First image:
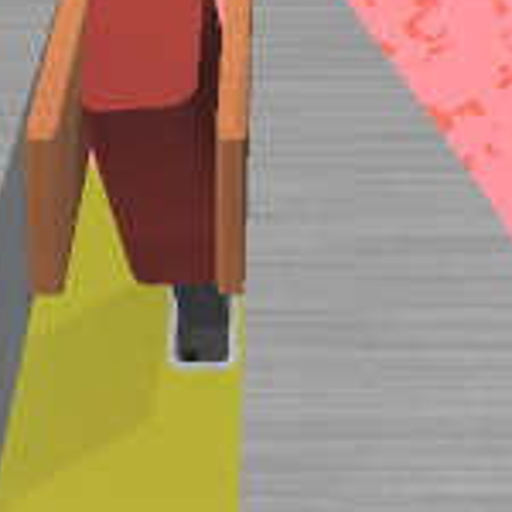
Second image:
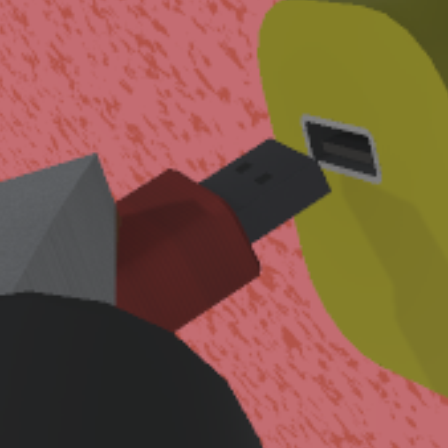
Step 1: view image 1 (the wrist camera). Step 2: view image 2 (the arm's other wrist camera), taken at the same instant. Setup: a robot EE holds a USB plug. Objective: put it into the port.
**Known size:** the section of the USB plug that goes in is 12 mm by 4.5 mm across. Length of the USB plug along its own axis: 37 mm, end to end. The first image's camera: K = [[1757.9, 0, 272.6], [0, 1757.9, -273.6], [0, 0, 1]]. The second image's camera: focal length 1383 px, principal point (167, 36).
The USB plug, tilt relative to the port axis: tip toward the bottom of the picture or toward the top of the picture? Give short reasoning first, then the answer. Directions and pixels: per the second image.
Tip at (300, 163)
20 mm back along its center line: (157, 255)
If it were straight, that would be at (155, 228)
The difference has a component of 25.5 px toward the bottom of the picture
At about 9.04 px/mm, that's 25.5 / 9.04 = 2.8 mm
Its tail end leans asin(2.8 / 20) = 8° that way, so its tip points toward the top of the picture
Answer: up
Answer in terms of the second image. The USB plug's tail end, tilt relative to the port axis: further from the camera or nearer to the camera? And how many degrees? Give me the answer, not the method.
further, 12 deg
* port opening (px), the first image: (203, 299)
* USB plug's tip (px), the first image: (209, 273)
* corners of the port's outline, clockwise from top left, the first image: (179, 239), (230, 241), (228, 362), (175, 361)
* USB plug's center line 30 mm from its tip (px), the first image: (157, 77)
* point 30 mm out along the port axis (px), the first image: (222, 150)
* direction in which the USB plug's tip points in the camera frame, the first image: [0.13, 0.77, 0.63]
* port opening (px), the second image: (340, 148)
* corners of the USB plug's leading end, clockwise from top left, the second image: (270, 136), (318, 159), (333, 192), (284, 167)
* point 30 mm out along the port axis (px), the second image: (123, 246)
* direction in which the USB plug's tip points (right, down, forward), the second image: [0.83, -0.50, 0.26]
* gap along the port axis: 5.7 mm
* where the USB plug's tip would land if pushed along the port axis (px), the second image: (339, 145)
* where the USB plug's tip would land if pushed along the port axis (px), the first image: (206, 299)
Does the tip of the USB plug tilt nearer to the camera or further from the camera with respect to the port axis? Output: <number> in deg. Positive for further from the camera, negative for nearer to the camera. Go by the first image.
-7
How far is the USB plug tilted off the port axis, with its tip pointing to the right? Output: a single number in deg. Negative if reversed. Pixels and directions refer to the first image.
13
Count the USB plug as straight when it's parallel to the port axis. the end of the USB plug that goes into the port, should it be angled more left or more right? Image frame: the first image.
left
